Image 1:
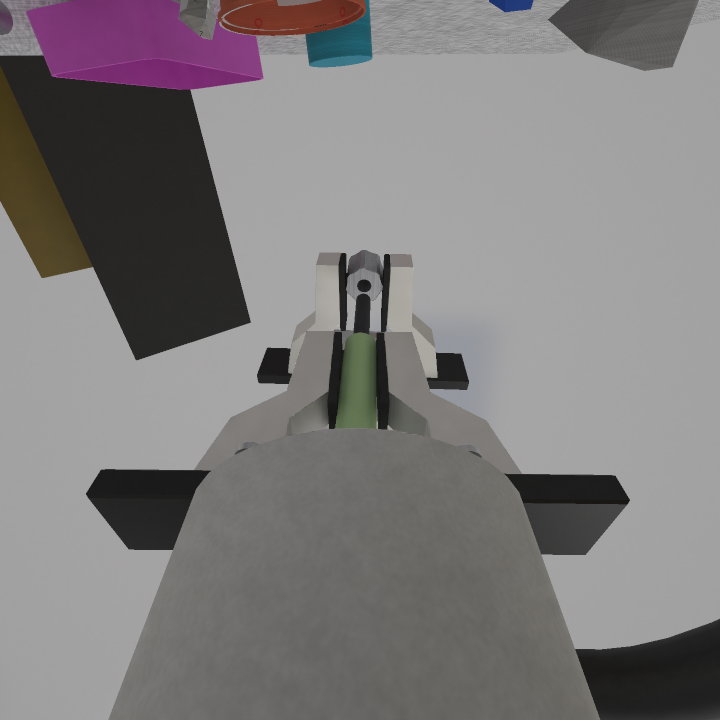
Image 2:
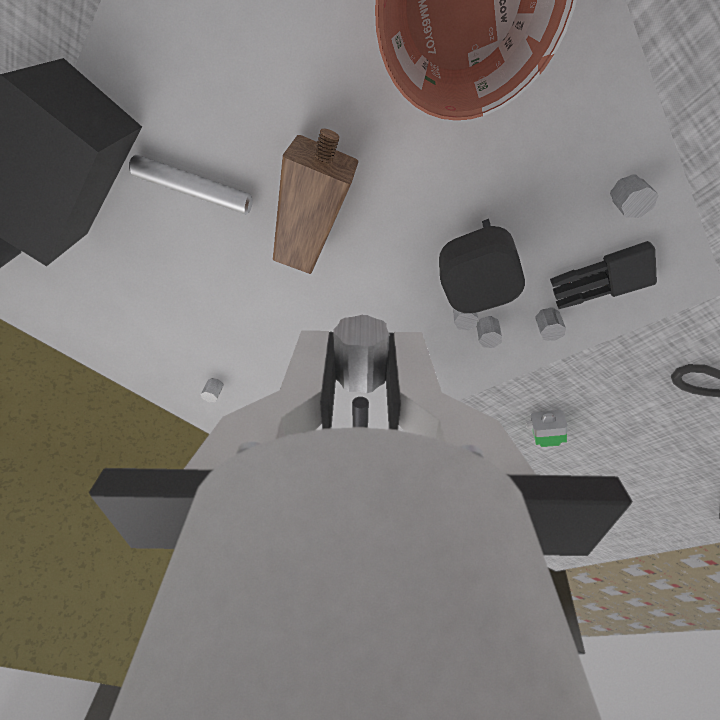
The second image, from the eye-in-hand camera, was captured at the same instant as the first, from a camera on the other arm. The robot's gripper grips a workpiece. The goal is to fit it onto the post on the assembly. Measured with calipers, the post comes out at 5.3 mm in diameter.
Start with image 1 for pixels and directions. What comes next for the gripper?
It's lined up and straight, so push it straight on.
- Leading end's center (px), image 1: [364, 285]
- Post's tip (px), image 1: [363, 300]
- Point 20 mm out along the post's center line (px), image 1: [364, 275]
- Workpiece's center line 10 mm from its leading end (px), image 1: [364, 274]
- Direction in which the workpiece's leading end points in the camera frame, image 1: [-0.04, 0.62, -0.78]
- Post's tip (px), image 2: [360, 402]
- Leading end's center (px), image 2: [360, 376]
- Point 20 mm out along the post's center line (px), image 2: [361, 352]
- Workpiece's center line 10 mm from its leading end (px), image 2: [361, 350]
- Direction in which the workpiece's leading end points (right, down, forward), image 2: [-0.01, 0.78, 0.62]
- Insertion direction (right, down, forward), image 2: [-0.01, 0.78, 0.62]
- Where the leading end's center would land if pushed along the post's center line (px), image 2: [360, 402]
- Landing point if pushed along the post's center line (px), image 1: [363, 300]
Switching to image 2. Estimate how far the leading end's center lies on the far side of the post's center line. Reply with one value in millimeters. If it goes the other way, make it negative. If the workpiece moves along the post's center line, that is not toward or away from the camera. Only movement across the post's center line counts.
0.0
